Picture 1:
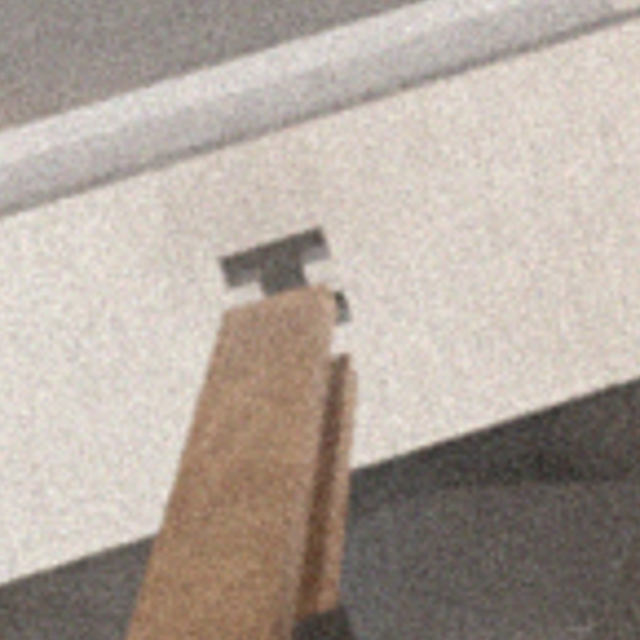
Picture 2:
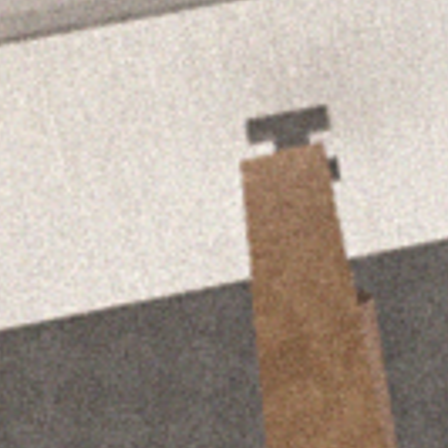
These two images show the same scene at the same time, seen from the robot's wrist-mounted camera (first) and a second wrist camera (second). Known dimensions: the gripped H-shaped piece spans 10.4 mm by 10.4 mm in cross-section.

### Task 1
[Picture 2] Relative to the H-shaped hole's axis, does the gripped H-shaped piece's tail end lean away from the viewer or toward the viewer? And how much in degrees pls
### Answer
5° away
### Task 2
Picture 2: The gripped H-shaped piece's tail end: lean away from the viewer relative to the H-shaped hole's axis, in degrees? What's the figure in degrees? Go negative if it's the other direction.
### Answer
+5
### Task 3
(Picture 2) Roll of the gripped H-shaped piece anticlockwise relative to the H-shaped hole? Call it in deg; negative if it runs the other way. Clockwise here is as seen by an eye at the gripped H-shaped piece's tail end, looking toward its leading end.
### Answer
0
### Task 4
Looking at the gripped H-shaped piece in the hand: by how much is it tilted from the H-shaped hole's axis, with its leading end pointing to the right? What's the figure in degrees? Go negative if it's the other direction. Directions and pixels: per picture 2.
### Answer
-6
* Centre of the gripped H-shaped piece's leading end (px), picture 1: (291, 345)
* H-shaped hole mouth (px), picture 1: (285, 290)
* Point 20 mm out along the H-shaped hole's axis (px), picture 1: (293, 377)
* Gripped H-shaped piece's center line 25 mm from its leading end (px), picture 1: (271, 449)
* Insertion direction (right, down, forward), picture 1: [-0.13, -0.22, 0.97]
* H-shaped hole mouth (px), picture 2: (292, 150)
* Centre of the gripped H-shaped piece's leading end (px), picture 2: (289, 187)
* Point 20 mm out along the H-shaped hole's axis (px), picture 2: (288, 212)
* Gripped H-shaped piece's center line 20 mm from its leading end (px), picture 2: (302, 271)
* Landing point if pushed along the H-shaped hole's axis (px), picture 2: (292, 149)
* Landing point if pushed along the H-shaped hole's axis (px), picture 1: (286, 291)
